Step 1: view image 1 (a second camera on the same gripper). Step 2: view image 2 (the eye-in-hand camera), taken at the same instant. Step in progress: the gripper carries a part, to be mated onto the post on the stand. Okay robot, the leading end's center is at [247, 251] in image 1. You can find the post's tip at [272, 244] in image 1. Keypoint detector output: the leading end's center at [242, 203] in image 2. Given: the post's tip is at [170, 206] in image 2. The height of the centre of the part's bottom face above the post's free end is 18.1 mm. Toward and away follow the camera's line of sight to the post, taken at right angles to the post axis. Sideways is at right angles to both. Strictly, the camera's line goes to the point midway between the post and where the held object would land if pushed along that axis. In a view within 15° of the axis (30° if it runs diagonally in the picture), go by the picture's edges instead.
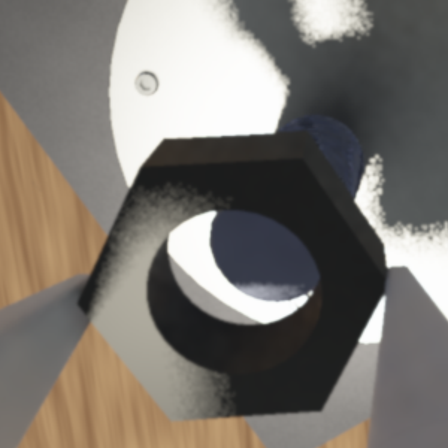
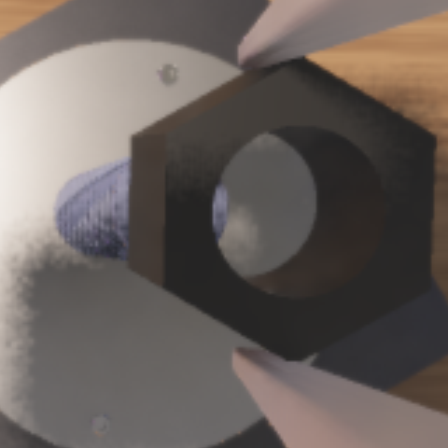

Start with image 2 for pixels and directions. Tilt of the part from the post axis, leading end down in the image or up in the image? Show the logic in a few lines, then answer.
Leading end at [242, 203]
10 mm back along its center line: [273, 208]
If it were straight, that would be at [274, 200]
The difference has a component of 7.2 px down in the image
At about 7.83 px/mm, that's 7.2 / 7.83 = 0.9 mm
Its rear end leans asin(0.9 / 10) = 5° that way, so its leading end points up in the image
Answer: Up
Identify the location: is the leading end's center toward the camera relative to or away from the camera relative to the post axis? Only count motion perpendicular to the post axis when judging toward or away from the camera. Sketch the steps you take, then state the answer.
Image 2: leading end at [242, 203], post at [170, 206]
Image 1: leading end at [247, 251], post at [272, 244]
Let g be the gap along the axis, d the offset away from image 2's camera, and s the offset downward in image 2
s ≈ 0.3 mm
In image 2 it looks 9.7 mm out along the axis: 0.3 g + 0.95 d = 9.7
In image 1 it looks 2.4 mm out along the axis: 0.33 g - 0.76 d - 0.56 s = 2.4
Solving: g = 18.1 mm, d = 4.5 mm
Answer: Away
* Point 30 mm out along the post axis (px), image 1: [233, 315]
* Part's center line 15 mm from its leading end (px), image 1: [236, 289]
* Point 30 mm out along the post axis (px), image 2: [244, 200]
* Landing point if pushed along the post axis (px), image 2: [198, 206]
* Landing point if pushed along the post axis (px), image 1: [269, 215]
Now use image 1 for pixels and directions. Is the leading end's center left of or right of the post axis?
Left
